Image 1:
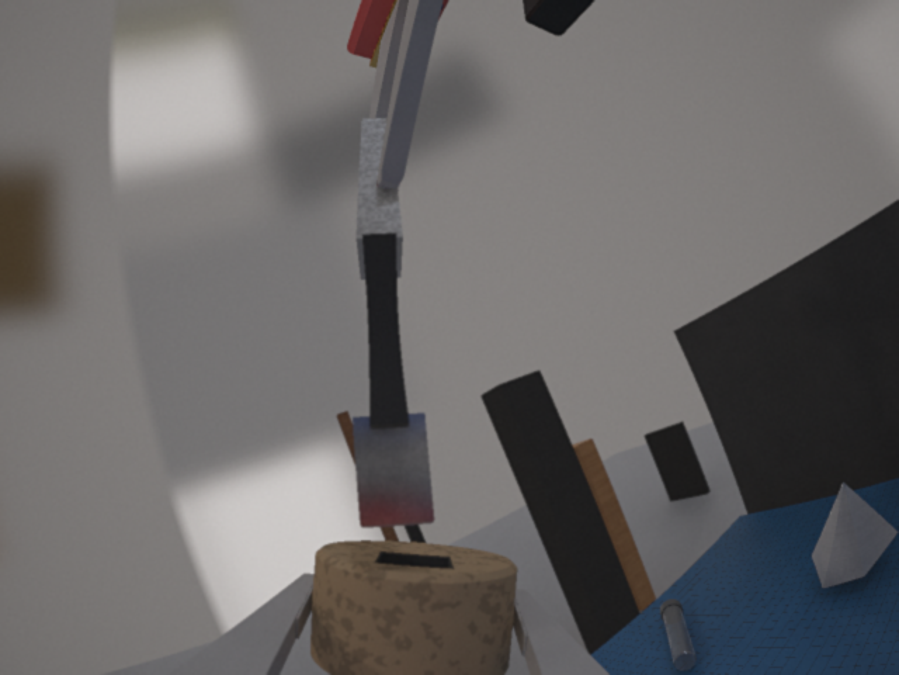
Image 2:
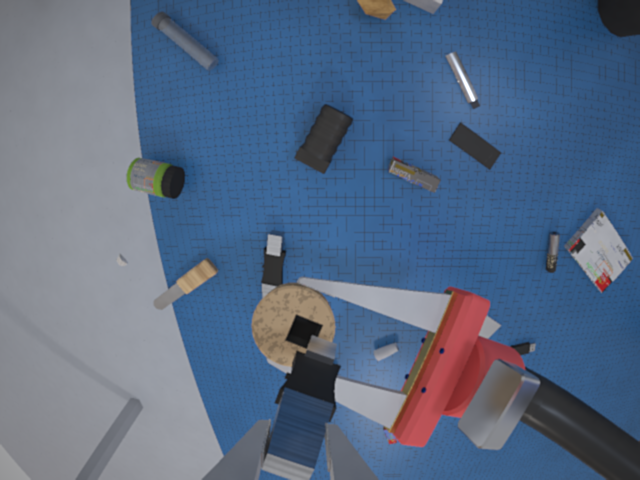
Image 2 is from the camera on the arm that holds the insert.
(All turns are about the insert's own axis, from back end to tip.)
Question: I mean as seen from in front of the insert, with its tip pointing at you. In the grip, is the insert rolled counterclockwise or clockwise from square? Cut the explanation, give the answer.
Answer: counterclockwise
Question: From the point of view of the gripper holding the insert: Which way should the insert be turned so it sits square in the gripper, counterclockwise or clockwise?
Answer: counterclockwise
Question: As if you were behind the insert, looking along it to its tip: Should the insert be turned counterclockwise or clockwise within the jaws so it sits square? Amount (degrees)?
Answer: counterclockwise, 14.9 deg
